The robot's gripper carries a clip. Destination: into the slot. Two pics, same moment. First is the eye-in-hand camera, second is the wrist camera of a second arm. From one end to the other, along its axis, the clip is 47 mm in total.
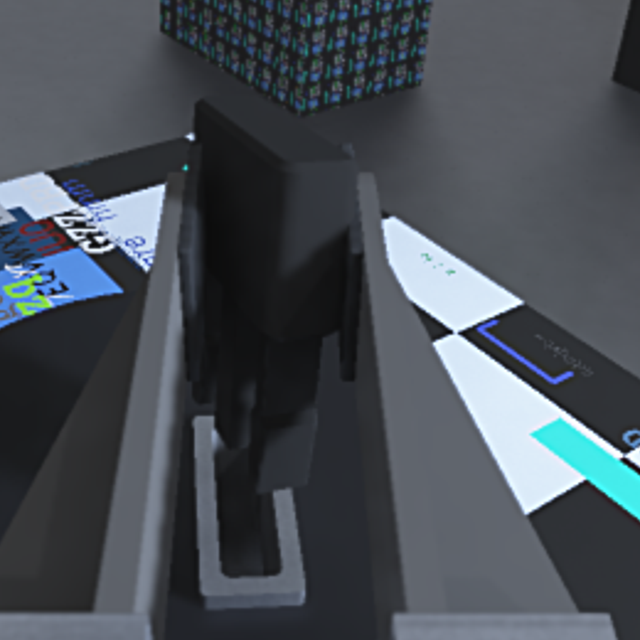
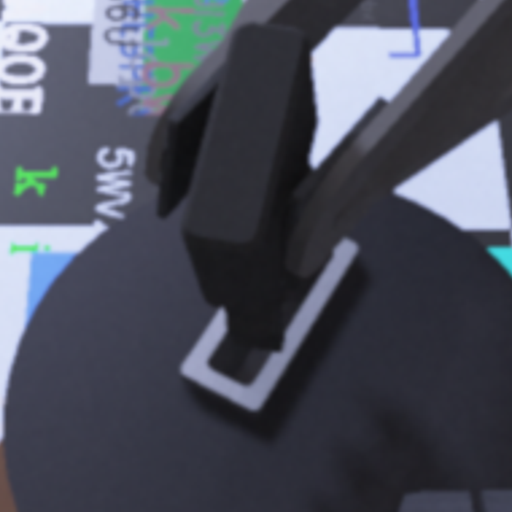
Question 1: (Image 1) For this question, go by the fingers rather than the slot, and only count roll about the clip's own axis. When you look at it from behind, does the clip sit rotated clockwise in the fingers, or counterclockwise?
counterclockwise

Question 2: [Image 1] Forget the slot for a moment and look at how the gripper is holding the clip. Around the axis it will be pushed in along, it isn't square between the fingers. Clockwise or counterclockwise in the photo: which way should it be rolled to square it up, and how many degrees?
clockwise, 22 degrees

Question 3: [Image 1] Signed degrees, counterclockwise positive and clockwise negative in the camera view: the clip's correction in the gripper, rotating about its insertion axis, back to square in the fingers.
-22°

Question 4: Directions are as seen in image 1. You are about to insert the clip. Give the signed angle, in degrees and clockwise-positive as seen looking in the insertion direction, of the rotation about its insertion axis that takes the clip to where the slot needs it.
+16°

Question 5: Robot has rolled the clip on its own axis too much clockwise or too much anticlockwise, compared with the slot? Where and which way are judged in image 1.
anticlockwise

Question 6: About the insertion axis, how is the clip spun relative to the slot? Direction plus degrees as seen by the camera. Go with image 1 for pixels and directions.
CCW 16°

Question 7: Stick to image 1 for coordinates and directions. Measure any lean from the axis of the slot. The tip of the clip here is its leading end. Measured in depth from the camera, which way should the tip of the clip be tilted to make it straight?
Away from the camera

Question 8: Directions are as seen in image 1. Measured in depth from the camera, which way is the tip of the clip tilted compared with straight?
Toward the camera

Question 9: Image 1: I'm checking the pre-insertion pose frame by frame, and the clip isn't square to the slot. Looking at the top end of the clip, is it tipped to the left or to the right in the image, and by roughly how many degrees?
To the right, about 2°

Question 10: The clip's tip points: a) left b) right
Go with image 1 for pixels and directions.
a
